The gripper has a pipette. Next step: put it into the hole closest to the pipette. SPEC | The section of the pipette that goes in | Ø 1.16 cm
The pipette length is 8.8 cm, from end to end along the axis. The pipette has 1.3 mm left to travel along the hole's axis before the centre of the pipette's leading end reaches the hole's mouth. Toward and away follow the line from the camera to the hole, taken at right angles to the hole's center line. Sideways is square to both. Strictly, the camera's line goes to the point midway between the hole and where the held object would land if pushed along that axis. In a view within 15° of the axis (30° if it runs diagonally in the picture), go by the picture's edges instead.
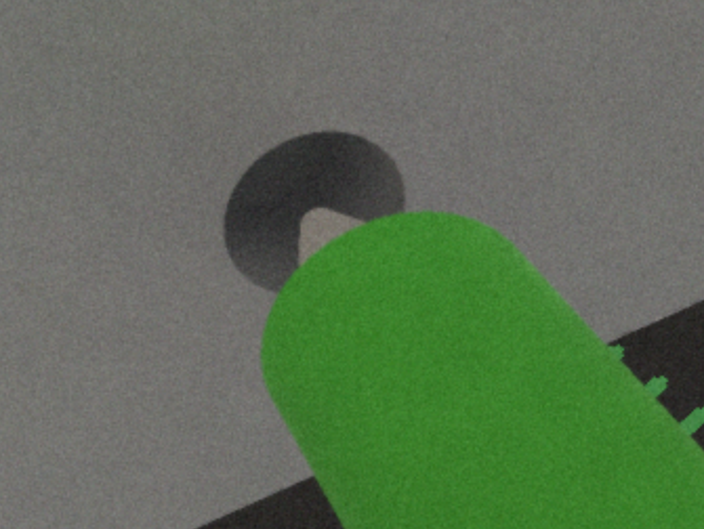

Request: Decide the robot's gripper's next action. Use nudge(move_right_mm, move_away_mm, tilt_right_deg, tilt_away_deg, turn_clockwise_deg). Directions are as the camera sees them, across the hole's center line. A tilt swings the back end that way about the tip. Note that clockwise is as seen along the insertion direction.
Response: nudge(0.1, 0.1, 1, 0, 0)
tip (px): (317, 223)
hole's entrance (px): (314, 215)
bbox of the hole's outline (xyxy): [223, 131, 405, 295]
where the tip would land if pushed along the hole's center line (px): (311, 215)
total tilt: 1°
